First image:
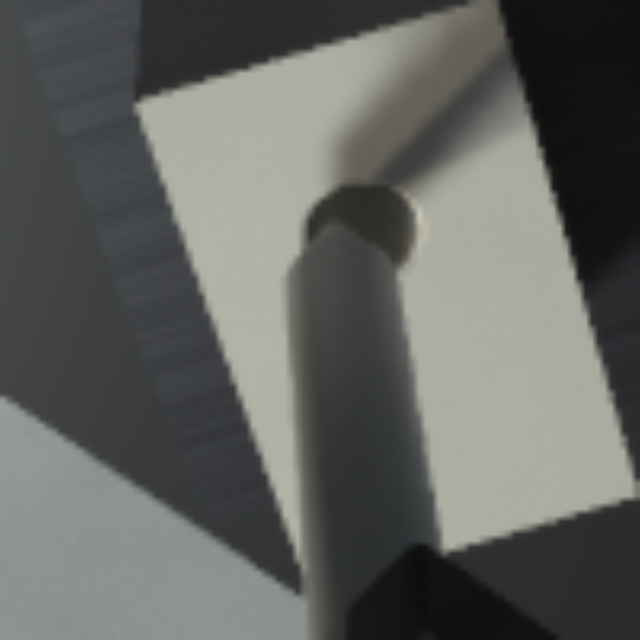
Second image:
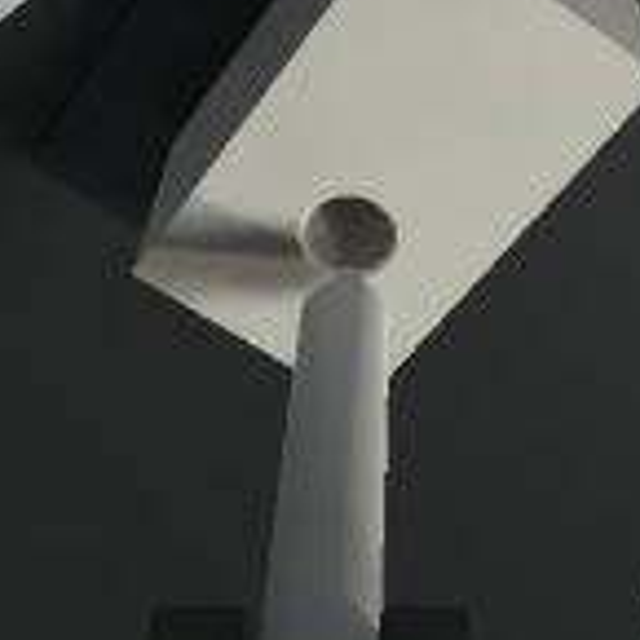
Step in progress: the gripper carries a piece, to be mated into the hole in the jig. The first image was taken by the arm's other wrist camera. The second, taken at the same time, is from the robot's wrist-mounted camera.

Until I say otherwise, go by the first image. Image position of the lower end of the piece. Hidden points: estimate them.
(334, 233)
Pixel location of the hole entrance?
(362, 235)
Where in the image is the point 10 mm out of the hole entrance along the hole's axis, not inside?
(370, 292)
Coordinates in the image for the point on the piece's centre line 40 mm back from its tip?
(367, 508)
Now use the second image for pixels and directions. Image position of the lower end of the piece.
(348, 275)
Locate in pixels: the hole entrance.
(348, 237)
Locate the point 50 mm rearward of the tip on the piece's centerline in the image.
(325, 566)
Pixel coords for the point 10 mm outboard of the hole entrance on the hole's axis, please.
(344, 282)
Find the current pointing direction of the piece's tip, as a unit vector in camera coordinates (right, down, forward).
[0.06, -0.56, 0.83]
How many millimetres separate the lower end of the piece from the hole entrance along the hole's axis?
3 mm
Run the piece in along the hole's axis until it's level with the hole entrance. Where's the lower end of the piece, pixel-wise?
(349, 262)
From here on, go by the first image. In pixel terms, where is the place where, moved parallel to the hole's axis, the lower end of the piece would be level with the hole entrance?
(332, 217)
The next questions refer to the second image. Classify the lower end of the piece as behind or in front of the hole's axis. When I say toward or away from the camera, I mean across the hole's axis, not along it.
behind
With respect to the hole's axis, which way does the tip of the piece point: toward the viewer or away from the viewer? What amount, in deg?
0 deg
